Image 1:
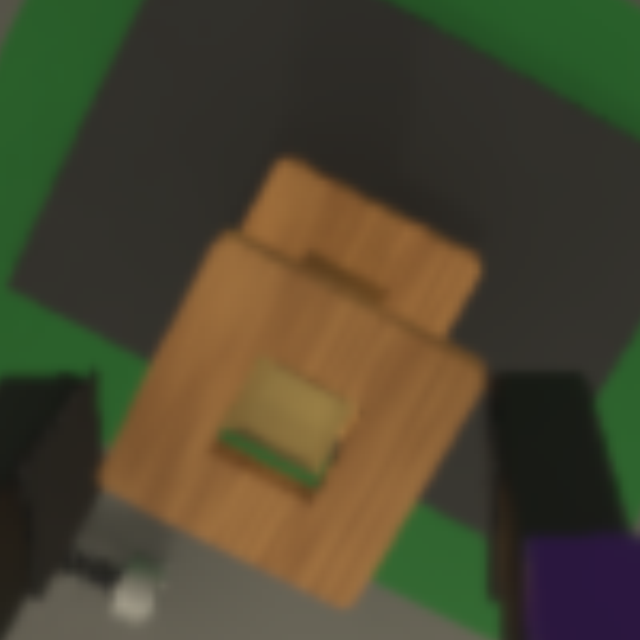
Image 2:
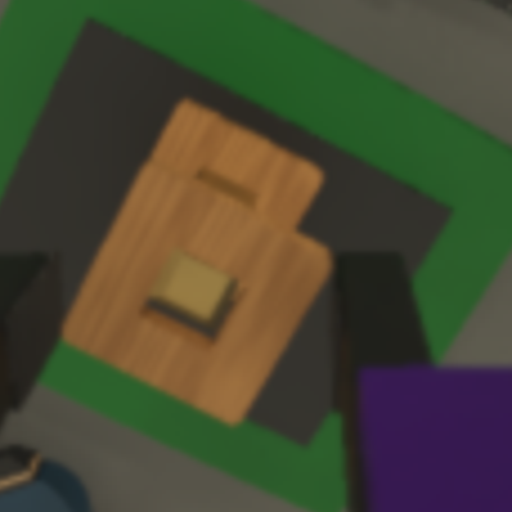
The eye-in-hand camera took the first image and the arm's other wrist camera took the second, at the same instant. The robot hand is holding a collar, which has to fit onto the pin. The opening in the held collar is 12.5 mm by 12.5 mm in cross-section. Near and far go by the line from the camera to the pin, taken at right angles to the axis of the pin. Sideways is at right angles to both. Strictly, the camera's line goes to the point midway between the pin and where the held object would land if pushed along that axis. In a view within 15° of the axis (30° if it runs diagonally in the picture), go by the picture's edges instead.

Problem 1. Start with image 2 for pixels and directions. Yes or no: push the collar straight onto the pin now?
Yes. It's lined up and straight, so slide it straight on.
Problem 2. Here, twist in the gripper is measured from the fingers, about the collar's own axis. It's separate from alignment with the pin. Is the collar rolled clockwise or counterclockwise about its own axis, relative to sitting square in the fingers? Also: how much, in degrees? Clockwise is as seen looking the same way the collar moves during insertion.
Clockwise, 29°
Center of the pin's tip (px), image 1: (291, 413)
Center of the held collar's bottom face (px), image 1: (290, 416)
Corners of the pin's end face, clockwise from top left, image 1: (275, 364), (341, 399), (307, 461), (242, 427)
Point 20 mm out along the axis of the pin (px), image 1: (268, 479)
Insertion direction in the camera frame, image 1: [0.01, -0.34, 0.94]
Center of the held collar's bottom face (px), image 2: (195, 289)
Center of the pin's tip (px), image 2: (196, 287)
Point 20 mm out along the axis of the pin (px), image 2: (184, 337)
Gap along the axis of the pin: 1.0 mm
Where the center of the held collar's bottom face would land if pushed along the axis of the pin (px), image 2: (196, 287)
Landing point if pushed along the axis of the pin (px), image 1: (291, 413)
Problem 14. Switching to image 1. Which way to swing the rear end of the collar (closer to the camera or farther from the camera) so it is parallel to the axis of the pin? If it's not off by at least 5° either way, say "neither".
neither
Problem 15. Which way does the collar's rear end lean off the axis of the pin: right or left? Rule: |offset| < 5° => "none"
none
